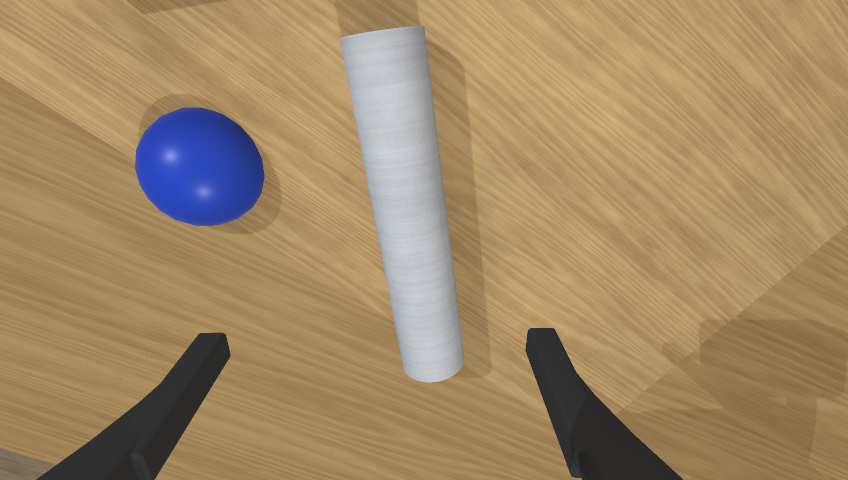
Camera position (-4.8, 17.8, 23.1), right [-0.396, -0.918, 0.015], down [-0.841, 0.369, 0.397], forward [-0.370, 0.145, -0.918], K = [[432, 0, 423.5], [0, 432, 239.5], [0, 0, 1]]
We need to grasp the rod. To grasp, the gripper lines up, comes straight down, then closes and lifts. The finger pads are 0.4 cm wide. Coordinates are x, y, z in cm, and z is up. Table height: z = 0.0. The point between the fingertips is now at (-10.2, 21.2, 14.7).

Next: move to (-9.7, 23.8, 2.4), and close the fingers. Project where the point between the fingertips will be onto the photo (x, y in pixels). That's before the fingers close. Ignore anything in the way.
(346, 202)

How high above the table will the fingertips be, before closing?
2.4 cm

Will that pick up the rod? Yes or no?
No

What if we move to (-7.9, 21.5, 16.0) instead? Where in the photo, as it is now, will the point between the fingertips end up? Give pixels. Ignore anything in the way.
(306, 302)

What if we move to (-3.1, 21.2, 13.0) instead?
(240, 44)

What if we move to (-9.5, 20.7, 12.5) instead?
(389, 270)
